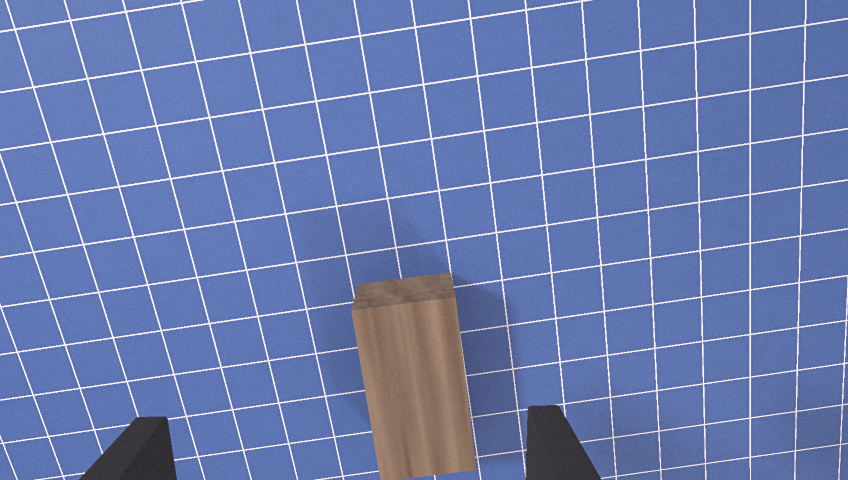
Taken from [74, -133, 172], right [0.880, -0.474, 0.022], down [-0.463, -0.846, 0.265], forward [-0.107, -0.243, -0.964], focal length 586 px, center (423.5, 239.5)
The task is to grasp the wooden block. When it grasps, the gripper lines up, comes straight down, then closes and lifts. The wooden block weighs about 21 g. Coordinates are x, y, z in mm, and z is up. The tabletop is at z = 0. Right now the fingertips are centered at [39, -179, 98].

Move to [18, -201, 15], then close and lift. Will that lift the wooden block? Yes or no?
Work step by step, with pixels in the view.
Open fingertips: [269, 385] and [441, 380]
Their height above the table: 15 mm
Way in: a finger hits the wooden block at [456, 355].
Answer: No
